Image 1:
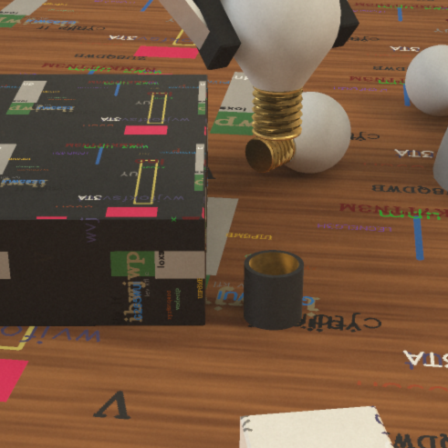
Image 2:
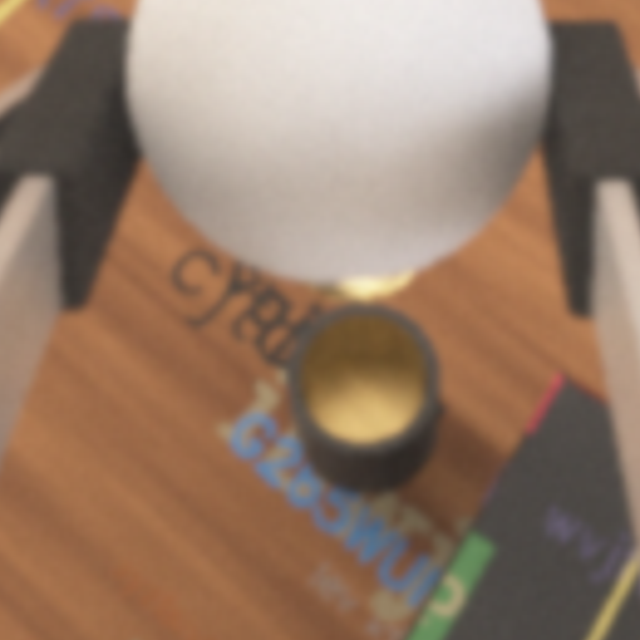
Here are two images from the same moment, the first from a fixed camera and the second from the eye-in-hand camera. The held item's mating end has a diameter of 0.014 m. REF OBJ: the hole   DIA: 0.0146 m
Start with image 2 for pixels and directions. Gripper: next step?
It's lined up and straight, so guide it straight in.
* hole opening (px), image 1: (274, 263)
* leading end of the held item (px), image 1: (276, 132)
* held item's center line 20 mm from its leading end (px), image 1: (278, 62)
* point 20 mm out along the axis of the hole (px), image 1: (275, 201)
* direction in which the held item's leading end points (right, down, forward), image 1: [0.00, 0.90, 0.44]
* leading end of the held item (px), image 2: (354, 233)
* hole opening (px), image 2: (363, 376)
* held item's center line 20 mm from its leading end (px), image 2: (345, 140)
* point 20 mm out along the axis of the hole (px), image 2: (358, 313)
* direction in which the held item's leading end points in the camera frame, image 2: [0.04, 0.53, 0.85]
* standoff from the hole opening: 40.7 mm
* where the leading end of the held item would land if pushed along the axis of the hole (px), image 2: (365, 375)
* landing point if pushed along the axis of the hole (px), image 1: (273, 263)
